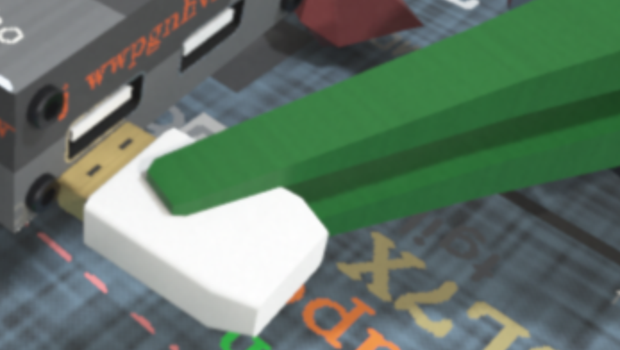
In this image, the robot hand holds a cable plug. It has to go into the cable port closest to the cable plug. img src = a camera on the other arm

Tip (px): (93, 162)
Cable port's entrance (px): (106, 116)
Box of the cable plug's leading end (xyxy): [56, 118, 128, 208]
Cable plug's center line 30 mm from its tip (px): (250, 258)
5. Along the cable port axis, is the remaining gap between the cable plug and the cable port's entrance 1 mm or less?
Yes
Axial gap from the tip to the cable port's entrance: 0 mm
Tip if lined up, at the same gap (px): (107, 117)
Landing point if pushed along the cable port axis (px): (92, 161)
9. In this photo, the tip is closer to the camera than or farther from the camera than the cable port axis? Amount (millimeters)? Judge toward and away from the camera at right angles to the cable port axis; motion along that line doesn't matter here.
Farther, 5 mm
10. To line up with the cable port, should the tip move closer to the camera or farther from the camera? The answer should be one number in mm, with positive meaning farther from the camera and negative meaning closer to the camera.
-5
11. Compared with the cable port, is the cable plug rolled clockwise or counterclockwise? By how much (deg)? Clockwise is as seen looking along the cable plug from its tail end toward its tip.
Counterclockwise, 1.8°
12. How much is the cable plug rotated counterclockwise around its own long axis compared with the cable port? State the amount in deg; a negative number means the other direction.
1.8
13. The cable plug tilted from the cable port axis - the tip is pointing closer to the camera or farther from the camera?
Farther
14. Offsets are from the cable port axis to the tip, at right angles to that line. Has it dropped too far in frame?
Yes
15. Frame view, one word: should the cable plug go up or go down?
up
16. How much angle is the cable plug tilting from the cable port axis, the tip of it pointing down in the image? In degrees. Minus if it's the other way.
1.6
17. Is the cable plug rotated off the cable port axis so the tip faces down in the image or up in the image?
Down
